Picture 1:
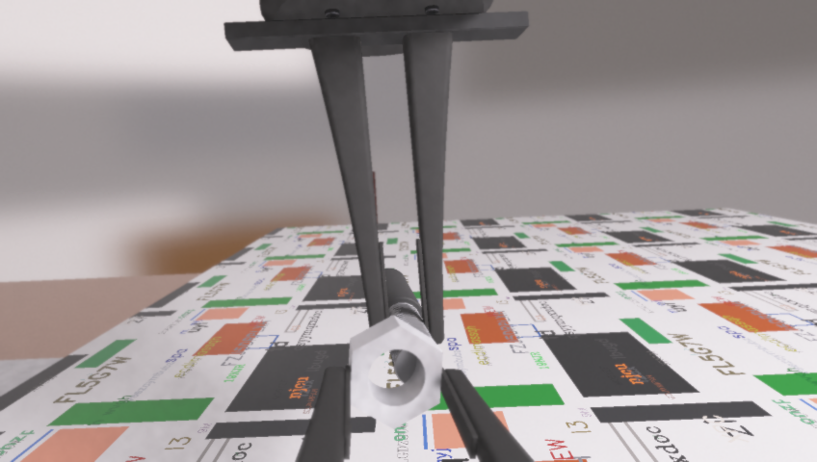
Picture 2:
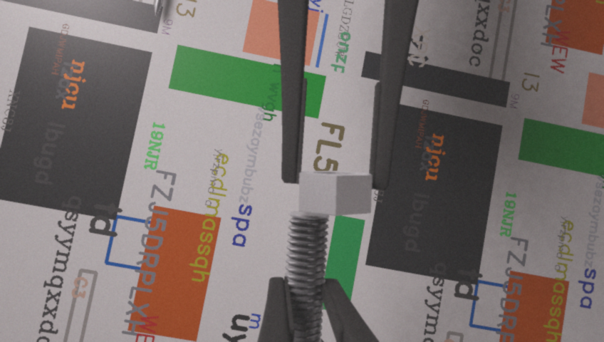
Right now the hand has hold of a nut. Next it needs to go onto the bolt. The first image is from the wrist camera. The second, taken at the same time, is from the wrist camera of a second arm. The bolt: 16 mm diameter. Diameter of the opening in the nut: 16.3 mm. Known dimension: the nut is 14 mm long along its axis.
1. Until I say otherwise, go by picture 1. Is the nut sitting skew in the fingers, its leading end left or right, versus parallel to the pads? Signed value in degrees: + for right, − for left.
-3
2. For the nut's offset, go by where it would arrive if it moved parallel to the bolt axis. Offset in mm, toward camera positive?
5 mm
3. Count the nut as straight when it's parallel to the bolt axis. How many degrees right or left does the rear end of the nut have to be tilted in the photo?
3° left.
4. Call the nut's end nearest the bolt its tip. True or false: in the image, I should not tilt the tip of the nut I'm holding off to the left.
True
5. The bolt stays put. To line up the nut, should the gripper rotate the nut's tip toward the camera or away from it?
Rotate the tip 2° toward the camera.
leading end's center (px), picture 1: (390, 362)
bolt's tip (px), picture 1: (418, 365)
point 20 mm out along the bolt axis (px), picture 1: (428, 392)
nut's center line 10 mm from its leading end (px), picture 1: (395, 373)
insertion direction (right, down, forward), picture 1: [-0.12, -0.10, 0.99]
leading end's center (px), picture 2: (333, 209)
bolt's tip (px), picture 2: (309, 213)
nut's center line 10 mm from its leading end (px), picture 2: (334, 182)
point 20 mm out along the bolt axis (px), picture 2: (312, 161)
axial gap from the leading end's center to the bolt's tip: 2 mm
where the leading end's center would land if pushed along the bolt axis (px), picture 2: (333, 215)
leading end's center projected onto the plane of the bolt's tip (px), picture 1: (389, 359)
